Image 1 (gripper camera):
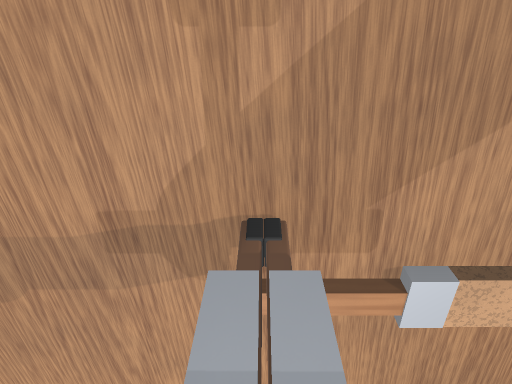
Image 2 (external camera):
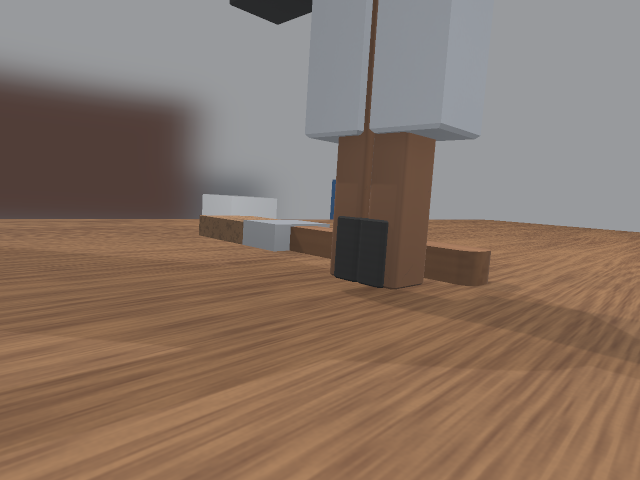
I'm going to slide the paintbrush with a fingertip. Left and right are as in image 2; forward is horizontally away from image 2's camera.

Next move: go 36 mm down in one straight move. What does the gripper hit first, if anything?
The table
